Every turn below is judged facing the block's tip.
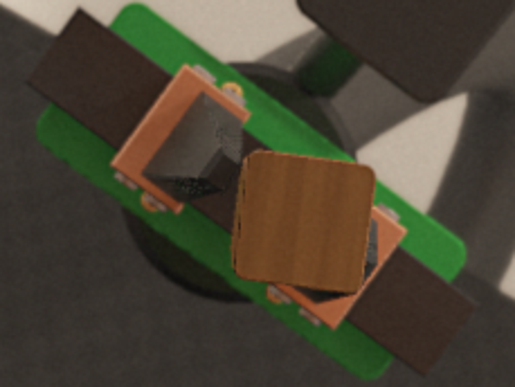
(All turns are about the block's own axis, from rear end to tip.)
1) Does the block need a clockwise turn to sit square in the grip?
yes
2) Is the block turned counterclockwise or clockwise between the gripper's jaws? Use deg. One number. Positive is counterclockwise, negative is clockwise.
29
